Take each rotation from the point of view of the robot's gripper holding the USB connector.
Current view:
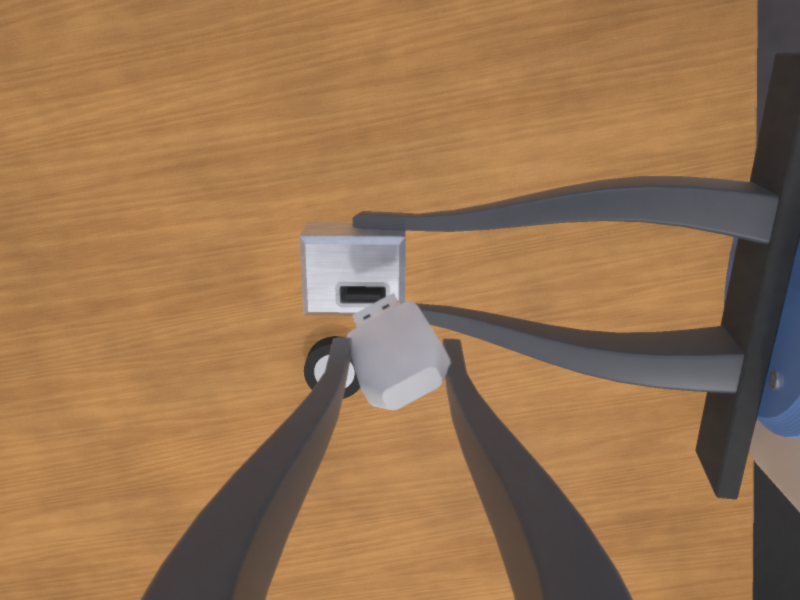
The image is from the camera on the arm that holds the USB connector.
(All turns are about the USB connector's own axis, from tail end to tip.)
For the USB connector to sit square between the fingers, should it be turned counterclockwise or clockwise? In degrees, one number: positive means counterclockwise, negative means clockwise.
-26.3
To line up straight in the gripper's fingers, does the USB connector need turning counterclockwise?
no
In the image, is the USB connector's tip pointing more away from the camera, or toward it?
away
